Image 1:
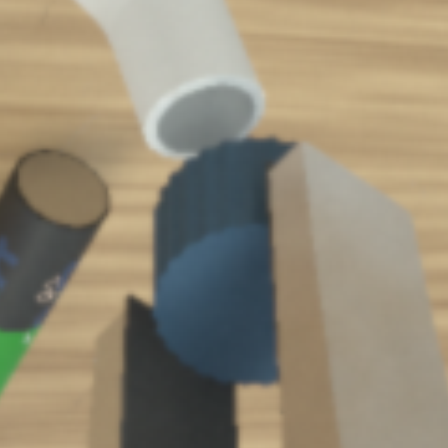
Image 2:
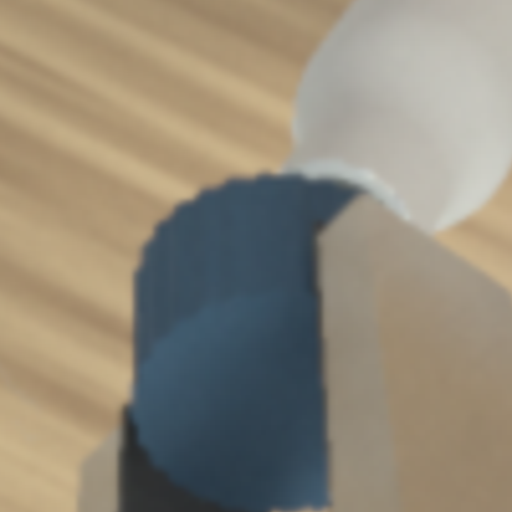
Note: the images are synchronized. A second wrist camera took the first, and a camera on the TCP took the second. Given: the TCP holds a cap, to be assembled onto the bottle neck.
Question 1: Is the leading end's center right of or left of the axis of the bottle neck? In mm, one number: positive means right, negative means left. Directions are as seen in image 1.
1.0

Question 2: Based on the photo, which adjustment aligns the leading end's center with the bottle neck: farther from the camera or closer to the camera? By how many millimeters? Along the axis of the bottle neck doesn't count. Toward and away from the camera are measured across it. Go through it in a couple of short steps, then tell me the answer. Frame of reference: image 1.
Image 1: leading end at [255, 218], bottle neck at [205, 119]
Image 2: leading end at [274, 285], bottle neck at [332, 241]
Let g be the gap along the axis, d the offset away from image 1's camera, and s the offset to the right in image 1
s ≈ 1.0 mm
In image 1 it looks 10.0 mm out along the axis: 0.8 g + 0.6 d = 10.0
In image 2 it looks 4.4 mm out along the axis: 0.43 g - 0.67 d + 0.6 s = 4.4
Solving: g = 11.3 mm, d = 1.6 mm
Answer: Closer, 1.6 mm

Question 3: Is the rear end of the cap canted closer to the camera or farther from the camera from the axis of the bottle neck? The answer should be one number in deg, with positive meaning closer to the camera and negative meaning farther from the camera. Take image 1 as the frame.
19

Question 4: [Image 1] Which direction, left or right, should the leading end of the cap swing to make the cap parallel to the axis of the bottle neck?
Left
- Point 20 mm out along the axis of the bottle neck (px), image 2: [260, 359]
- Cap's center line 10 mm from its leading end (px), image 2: [278, 384]
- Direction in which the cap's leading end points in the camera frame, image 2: [0.00, -0.60, 0.80]
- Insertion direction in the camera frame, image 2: [0.28, -0.36, 0.89]
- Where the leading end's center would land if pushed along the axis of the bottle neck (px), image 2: [314, 222]
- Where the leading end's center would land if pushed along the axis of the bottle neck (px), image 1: [218, 125]
